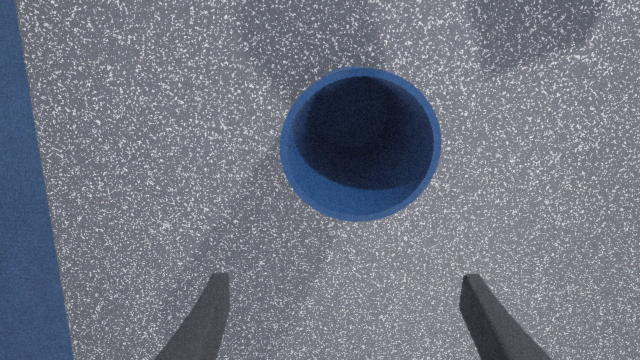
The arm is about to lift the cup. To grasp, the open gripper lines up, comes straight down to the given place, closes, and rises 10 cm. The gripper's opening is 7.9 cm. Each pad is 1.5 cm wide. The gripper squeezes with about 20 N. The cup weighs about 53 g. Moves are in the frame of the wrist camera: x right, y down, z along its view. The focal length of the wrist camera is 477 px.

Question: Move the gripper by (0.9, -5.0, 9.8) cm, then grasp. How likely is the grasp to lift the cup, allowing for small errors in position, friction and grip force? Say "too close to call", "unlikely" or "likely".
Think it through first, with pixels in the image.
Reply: Open fingertips: (279, 157) and (424, 158)
Their height above the table: 3.8 cm
Way in: clear.
The fingers overlap it by 3.7 cm from their tips.
Width at the pads: 6.9 cm
Once gripped, the pads press on it about 10° from head-on.
Weight: about 53 g
Center of mass: (354, 125), 1.8 cm horizontally from the middle of where it's gripped
The pads can hold that.
Answer: likely
